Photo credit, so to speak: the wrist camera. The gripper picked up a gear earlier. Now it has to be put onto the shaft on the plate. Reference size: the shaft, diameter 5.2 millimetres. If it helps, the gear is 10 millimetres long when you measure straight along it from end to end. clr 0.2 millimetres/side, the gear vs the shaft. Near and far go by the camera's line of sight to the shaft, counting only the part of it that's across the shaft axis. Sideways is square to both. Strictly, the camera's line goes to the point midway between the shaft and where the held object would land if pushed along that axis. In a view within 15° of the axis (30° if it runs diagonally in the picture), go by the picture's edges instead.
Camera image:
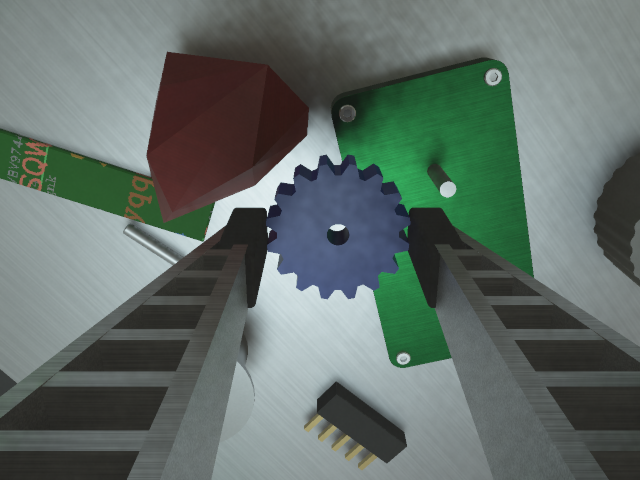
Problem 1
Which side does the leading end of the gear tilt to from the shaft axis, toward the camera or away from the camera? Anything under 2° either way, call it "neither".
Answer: neither
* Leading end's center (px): (336, 221)
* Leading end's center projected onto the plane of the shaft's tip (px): (334, 186)
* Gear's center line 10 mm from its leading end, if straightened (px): (338, 234)
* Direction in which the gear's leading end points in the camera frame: [0.00, -0.36, 0.93]
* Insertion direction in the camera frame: [0.00, -0.36, 0.93]
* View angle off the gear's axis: 20°
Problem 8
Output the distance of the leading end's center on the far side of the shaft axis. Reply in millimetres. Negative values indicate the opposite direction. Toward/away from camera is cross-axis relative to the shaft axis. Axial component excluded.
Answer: -15
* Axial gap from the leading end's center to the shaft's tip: 32 mm
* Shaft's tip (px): (448, 189)
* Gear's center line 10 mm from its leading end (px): (338, 234)
